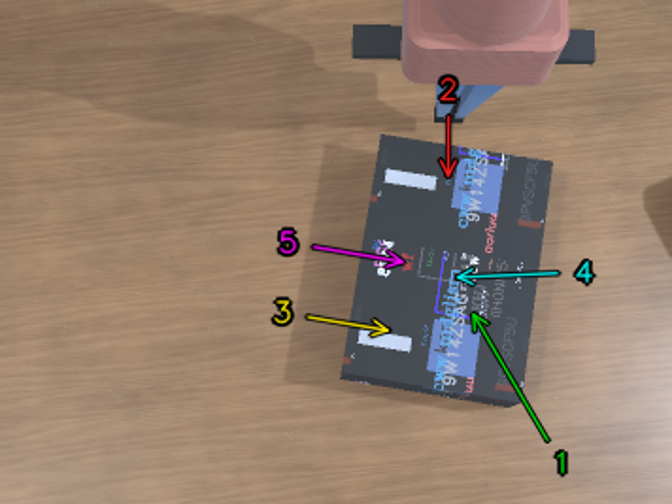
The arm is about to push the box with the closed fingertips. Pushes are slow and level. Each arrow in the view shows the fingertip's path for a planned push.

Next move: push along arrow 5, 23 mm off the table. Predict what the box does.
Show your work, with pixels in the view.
The push goes from (313, 246) to (402, 261).
In the view, it goes mostly right.
The center of mass is at (445, 271).
The push's line passes through the center of mass.
Pushing right, through the center of mass, slides it with almost no turn.
Answer: It slides along with almost no turn.
